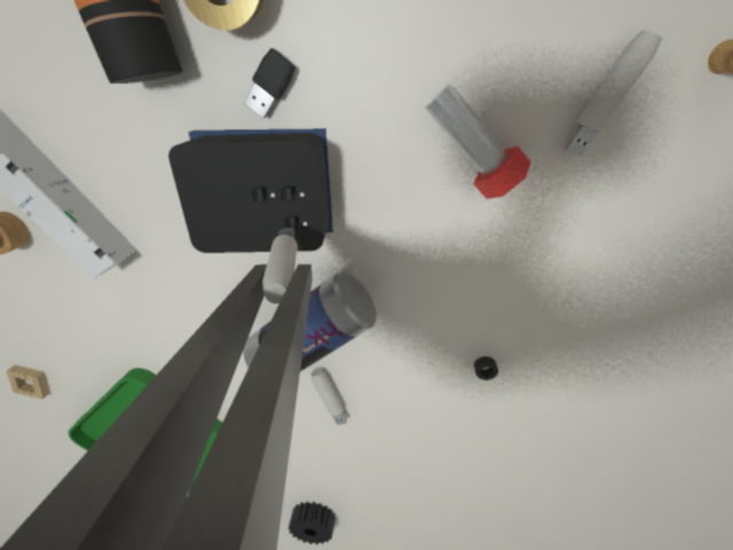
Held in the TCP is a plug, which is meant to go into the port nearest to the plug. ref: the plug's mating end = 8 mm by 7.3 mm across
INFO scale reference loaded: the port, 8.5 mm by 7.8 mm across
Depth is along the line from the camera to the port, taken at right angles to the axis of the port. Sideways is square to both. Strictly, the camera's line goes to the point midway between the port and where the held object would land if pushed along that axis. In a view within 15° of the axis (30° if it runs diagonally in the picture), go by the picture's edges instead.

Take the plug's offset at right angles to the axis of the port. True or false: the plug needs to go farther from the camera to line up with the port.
False

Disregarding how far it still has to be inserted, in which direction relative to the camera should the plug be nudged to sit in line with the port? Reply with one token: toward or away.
toward

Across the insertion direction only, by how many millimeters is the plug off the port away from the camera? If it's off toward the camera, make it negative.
+3.0 mm

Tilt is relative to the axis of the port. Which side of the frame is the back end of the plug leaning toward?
Right

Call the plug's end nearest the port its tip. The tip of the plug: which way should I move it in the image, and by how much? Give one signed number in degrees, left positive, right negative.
-6.2°

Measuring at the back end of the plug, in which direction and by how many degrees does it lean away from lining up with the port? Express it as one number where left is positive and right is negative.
-6.2°
